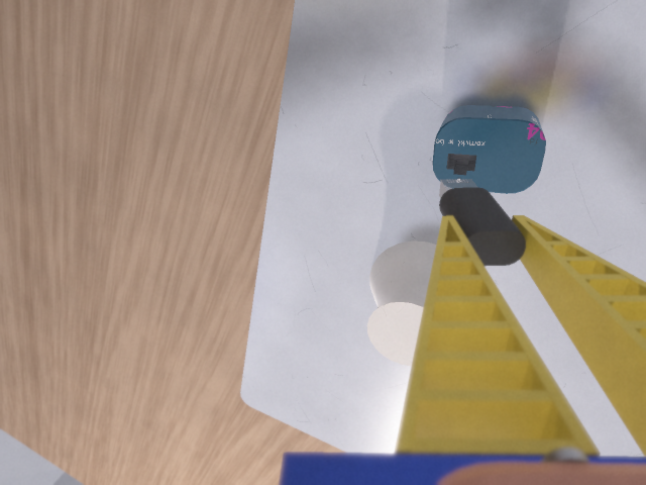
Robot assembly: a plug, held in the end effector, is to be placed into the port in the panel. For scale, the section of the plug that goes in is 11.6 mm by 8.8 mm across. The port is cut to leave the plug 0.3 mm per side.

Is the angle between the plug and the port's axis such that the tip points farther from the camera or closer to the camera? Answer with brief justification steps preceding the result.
Tip at (455, 187)
30 mm back along its center line: (476, 221)
If it were straight, that would be at (446, 220)
The difference has a component of 3.4 px closer to the camera
At about 2.84 px/mm, that's 3.4 / 2.84 = 1.2 mm
Its back end leans asin(1.2 / 30) = 2° that way, so its tip points farther from the camera
So: Farther
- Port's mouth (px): (461, 162)
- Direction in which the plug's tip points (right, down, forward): [0.03, -0.49, 0.87]
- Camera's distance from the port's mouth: 19.7 cm
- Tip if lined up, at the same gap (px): (455, 187)
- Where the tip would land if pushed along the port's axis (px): (461, 161)
